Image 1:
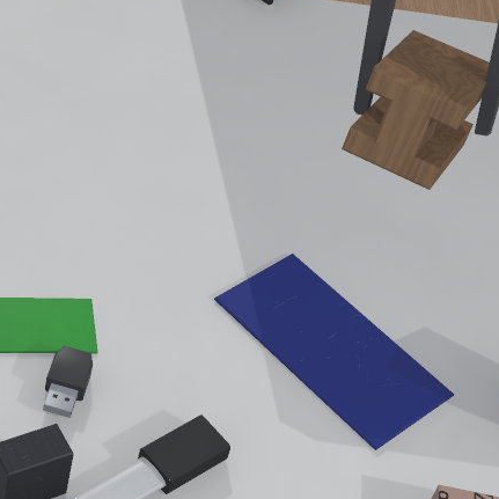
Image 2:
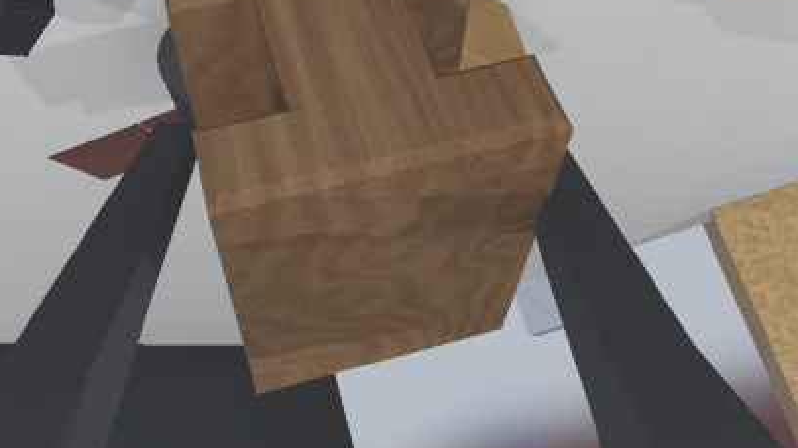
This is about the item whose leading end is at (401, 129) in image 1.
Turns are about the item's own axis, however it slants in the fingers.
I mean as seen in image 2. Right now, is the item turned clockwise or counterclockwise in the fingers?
counterclockwise

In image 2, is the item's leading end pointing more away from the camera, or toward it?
away

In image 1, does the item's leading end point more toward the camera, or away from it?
toward

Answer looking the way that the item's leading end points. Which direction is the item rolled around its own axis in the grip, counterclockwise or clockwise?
counterclockwise
